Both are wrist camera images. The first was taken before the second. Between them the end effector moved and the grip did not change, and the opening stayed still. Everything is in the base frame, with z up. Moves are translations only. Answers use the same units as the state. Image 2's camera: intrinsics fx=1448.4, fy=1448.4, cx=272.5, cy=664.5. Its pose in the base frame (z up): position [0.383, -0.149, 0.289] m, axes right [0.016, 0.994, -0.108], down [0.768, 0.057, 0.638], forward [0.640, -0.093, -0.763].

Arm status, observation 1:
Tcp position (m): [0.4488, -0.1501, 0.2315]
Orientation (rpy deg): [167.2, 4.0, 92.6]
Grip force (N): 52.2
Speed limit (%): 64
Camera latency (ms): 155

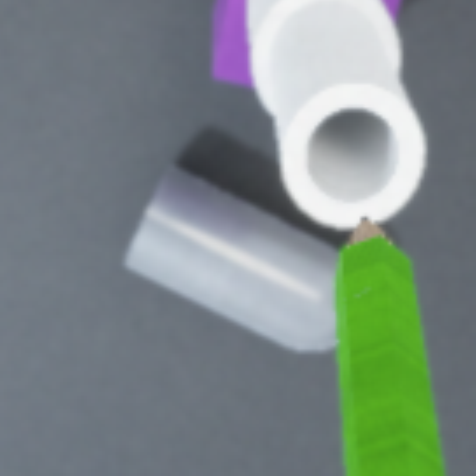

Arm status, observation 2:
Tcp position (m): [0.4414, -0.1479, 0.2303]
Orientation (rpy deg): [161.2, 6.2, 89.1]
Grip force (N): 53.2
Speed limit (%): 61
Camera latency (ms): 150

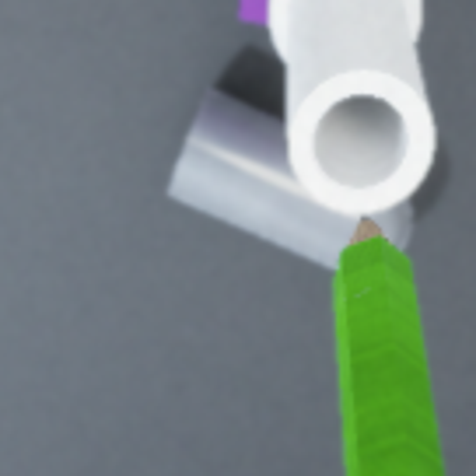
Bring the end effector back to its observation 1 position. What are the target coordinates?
[0.4488, -0.1501, 0.2315]
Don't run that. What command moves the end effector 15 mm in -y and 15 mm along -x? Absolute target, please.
[0.4264, -0.1629, 0.2303]
